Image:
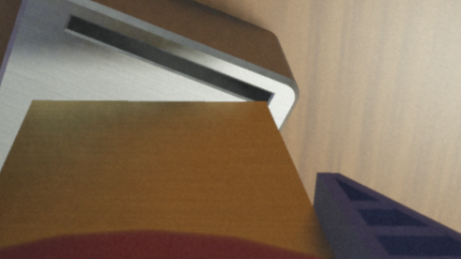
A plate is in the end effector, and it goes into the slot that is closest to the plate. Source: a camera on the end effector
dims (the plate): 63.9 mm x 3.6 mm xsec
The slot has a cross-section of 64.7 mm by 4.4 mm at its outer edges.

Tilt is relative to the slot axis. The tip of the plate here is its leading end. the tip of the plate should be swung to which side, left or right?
right

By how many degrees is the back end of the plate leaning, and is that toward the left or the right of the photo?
2°, toward the right.

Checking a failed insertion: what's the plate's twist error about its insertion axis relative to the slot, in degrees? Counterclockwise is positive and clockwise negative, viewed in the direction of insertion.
21°

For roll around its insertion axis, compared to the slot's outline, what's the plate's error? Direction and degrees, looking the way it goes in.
Counterclockwise 21°

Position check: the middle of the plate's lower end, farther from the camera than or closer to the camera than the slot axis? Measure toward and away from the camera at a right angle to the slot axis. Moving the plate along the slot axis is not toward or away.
Farther

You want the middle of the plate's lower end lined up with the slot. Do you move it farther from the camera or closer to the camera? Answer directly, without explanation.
Closer

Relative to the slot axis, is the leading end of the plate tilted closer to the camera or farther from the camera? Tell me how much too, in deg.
Farther, 3°

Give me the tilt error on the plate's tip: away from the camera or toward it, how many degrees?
Away from the camera, 3°

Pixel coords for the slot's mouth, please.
(170, 62)

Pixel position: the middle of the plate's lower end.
(148, 106)

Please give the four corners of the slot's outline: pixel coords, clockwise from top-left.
(70, 16), (272, 94), (266, 106), (65, 29)

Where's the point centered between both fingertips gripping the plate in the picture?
(148, 204)

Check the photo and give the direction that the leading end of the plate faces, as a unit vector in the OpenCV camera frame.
[0.02, -0.38, 0.93]

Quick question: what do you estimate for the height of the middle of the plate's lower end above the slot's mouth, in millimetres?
19 mm

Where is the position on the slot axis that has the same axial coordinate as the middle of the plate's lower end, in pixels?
(170, 88)
